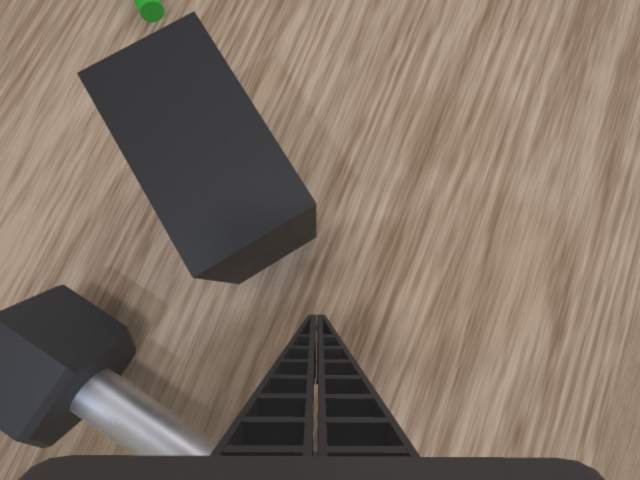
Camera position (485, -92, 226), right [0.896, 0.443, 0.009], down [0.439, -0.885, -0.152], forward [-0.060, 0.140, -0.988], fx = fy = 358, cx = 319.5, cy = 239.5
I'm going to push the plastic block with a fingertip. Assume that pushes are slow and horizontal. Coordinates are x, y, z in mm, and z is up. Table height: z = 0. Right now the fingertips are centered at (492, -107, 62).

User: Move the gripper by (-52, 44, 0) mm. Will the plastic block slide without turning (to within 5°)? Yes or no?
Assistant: No

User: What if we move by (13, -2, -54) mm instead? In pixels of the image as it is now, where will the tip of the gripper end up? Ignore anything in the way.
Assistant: (333, 336)
